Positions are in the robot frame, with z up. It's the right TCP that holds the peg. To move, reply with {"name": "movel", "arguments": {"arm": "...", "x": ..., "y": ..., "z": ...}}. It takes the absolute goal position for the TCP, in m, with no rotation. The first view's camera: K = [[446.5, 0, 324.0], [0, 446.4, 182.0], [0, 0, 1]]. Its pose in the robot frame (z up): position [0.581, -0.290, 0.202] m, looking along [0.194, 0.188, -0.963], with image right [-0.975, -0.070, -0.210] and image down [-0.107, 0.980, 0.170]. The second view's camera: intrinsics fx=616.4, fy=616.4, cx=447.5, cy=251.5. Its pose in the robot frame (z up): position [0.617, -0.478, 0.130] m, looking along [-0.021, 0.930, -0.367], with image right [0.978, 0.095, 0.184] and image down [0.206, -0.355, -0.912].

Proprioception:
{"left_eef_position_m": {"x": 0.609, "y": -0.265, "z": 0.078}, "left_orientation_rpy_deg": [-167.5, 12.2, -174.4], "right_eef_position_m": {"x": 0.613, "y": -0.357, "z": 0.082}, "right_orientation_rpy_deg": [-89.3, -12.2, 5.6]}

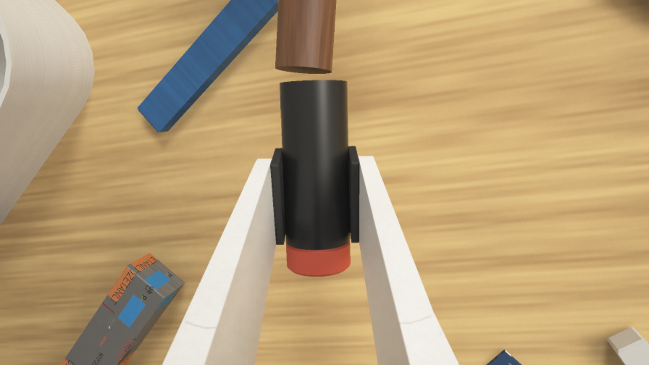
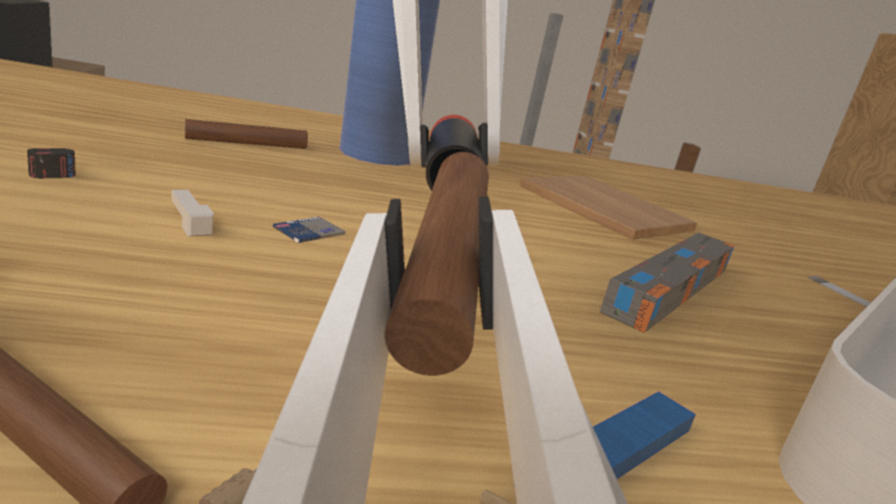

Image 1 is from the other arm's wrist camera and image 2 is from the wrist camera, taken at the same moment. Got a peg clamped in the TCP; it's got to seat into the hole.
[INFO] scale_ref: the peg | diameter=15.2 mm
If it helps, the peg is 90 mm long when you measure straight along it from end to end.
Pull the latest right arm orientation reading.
[-89.3, -12.2, 5.6]
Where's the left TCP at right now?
{"x": 0.609, "y": -0.265, "z": 0.078}
